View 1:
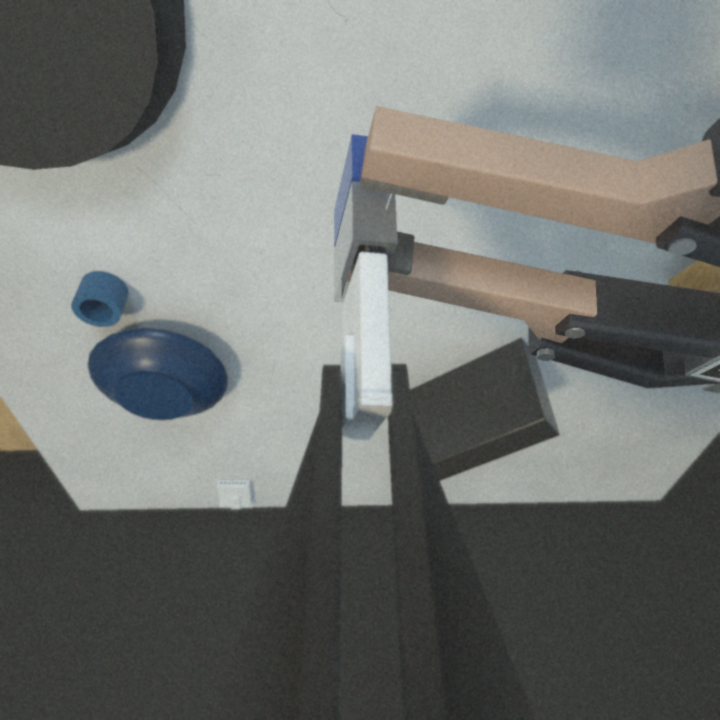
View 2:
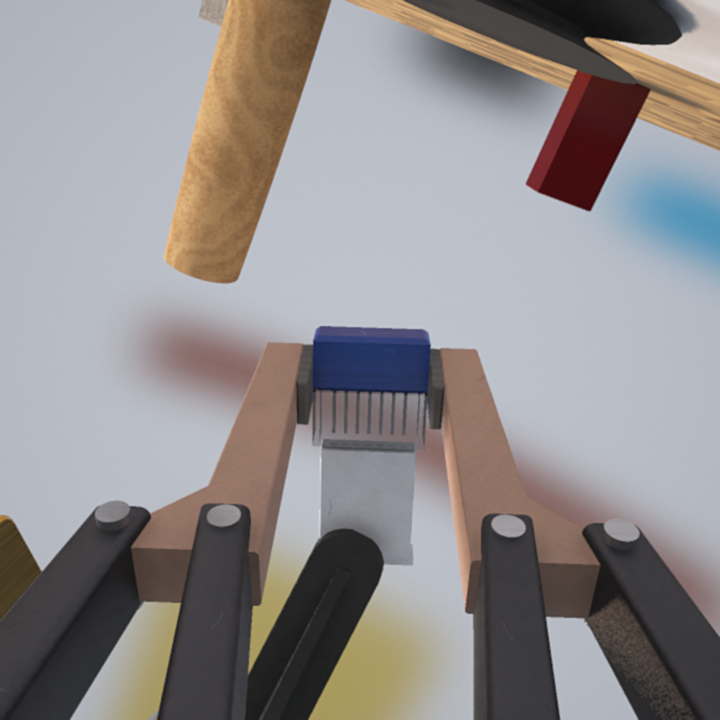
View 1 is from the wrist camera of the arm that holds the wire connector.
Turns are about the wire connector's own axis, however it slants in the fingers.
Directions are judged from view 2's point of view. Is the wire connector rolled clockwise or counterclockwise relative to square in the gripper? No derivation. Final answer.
counterclockwise

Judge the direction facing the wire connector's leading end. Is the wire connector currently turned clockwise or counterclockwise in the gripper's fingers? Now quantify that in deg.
counterclockwise, 11 degrees

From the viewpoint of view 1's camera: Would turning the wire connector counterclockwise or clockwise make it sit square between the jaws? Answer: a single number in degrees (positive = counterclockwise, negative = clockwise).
+11
